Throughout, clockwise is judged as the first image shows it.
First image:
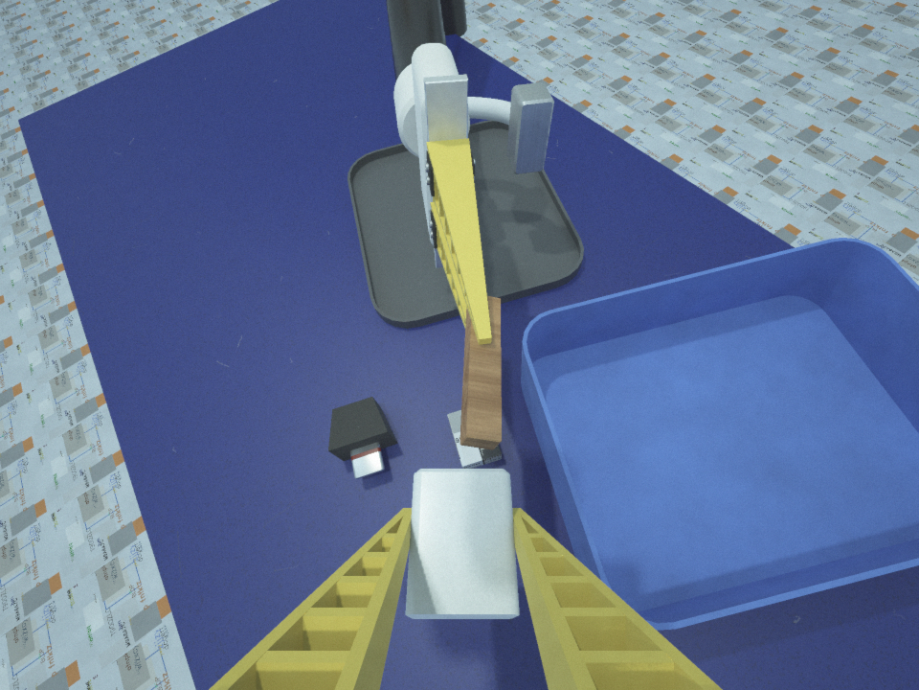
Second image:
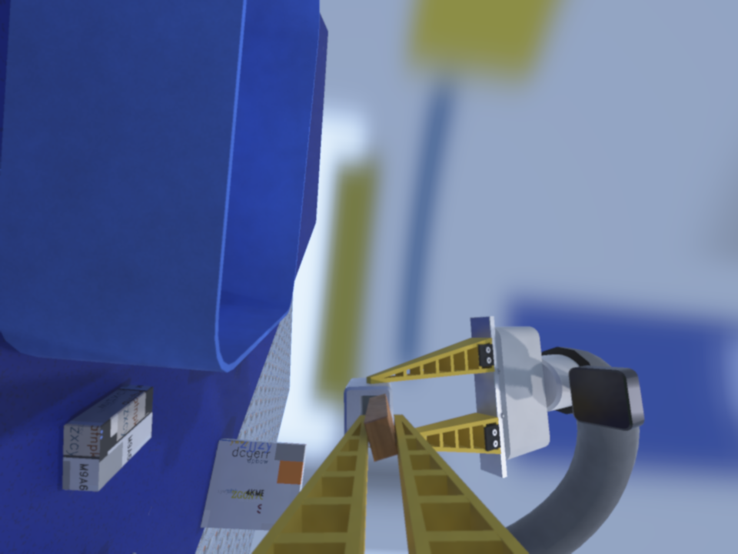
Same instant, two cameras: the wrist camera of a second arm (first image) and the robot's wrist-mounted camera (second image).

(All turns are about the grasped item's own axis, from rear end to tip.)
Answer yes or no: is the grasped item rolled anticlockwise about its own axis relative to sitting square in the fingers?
No
